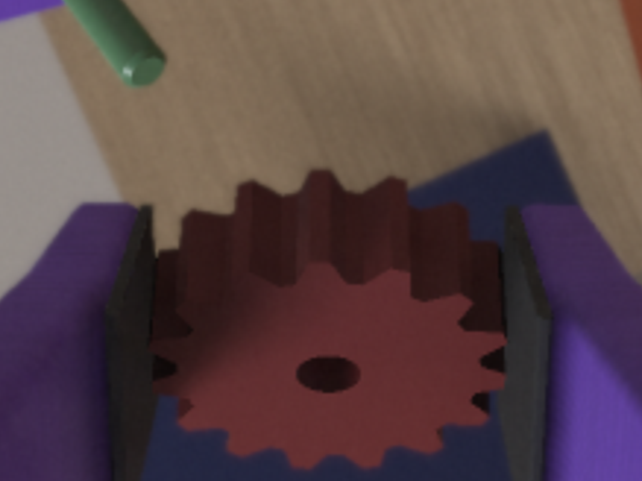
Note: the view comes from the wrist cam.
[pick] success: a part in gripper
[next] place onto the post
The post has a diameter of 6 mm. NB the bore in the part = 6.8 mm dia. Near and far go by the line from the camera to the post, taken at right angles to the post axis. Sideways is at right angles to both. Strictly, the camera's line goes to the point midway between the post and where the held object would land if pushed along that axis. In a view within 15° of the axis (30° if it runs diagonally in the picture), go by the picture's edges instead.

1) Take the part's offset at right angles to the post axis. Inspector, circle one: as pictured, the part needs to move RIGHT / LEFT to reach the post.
Left

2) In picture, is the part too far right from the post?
Yes

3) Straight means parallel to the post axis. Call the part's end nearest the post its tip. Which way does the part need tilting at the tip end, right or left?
Left
